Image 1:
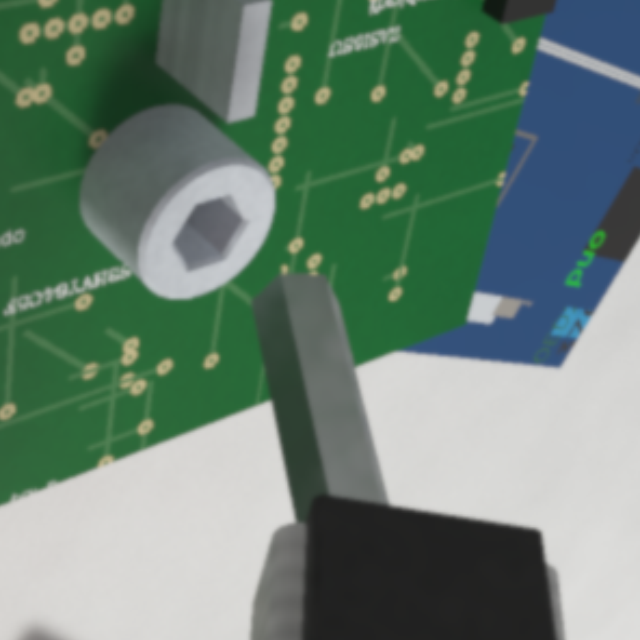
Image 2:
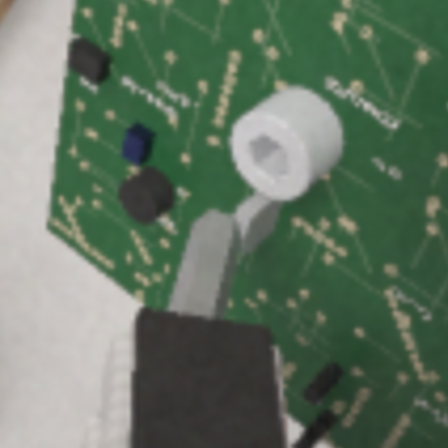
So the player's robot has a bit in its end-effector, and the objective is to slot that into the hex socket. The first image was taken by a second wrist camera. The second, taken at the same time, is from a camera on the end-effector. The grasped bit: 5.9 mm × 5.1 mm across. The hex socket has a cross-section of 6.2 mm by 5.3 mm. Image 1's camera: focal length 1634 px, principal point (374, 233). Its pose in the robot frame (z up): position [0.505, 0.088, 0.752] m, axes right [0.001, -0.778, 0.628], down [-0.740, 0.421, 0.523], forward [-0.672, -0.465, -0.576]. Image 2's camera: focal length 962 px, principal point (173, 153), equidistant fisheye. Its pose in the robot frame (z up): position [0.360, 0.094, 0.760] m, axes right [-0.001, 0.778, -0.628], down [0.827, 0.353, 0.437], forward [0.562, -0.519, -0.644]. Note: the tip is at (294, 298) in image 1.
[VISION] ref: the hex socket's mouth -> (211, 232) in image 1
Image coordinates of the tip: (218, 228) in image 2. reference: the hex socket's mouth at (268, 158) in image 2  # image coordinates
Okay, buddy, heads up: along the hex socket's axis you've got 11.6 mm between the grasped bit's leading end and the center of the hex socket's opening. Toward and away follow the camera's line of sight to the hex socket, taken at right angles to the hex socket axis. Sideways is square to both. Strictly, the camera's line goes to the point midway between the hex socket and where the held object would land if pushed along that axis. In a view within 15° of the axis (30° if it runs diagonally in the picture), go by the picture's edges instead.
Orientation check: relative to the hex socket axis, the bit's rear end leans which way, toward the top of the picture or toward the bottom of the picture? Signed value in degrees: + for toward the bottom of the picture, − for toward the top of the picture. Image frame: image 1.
24
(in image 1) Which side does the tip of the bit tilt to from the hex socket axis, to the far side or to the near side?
far side
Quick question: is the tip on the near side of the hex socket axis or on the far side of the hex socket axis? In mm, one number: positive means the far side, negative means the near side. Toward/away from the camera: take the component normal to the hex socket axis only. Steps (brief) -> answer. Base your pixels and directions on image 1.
Image 1: tip at (294, 298), hex socket at (211, 232)
Image 2: tip at (218, 228), hex socket at (268, 158)
Let g be the gap along the axis, d the offset away from image 1's camera, and s the offset downward in image 1
s ≈ -0.5 mm
In image 1 it looks 6.9 mm out along the axis: 0.77 g + 0.64 d = 6.9
In image 2 it looks 2.8 mm across the axis (down is positive): -0.93 d + 0.37 s = 2.8
Solving: g = 11.6 mm, d = -3.2 mm
Final answer: -3.2
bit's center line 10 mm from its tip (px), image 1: (320, 412)
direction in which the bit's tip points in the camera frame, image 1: [-0.19, -0.67, 0.72]
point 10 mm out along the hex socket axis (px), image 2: (219, 197)
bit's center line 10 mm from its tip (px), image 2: (204, 284)
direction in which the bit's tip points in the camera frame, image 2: [0.19, -0.54, 0.82]
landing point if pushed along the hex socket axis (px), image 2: (274, 182)
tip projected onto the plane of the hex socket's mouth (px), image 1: (194, 207)
